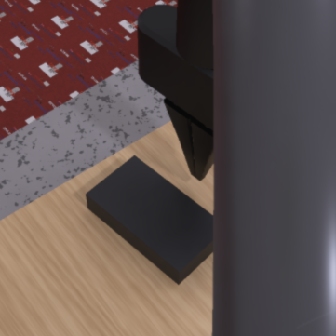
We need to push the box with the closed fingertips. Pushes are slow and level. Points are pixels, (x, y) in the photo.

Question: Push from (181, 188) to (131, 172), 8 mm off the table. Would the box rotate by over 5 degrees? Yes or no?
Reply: Yes
